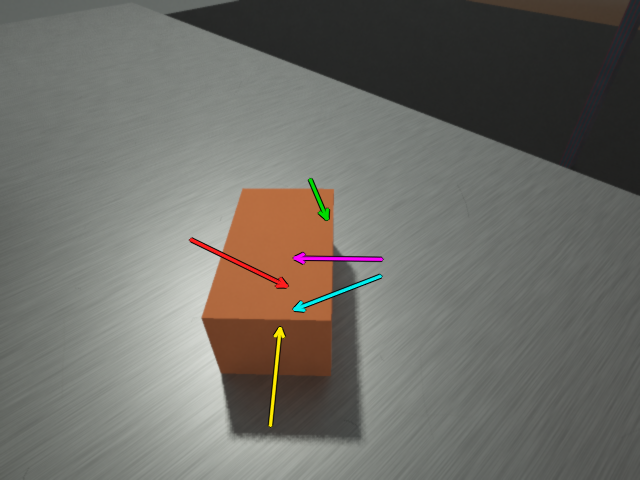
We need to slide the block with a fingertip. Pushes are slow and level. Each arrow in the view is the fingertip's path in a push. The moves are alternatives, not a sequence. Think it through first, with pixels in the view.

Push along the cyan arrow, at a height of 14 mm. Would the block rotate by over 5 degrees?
Center of mass: [282, 272]
Path: [380, 276] to [295, 309]
Looking along the push, its line passes 19 mm left of the center of mass.
Pushing on the left turns it clockwise.
Answer: Yes.

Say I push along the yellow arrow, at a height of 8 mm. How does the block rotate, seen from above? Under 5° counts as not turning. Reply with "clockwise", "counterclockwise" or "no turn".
Center of mass: [282, 272]
Path: [270, 425] to [280, 328]
The line of the push goes through the center of mass.
That leaves almost no lever to turn it.
Answer: no turn
